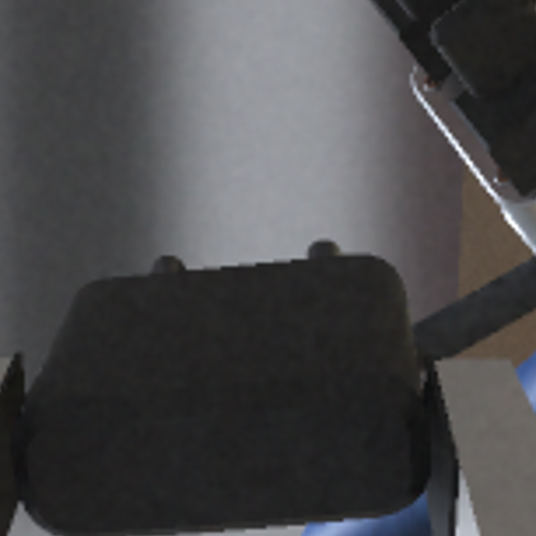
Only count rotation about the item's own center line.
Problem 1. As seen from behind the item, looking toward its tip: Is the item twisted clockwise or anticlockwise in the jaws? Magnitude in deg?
Anticlockwise, 7°
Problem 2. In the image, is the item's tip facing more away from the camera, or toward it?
Away
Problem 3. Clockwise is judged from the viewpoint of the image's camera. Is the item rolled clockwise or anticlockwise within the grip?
Anticlockwise
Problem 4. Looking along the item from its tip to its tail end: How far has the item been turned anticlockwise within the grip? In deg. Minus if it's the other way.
-7
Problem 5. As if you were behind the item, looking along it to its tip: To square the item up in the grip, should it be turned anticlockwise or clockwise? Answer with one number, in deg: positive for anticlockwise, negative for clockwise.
-7
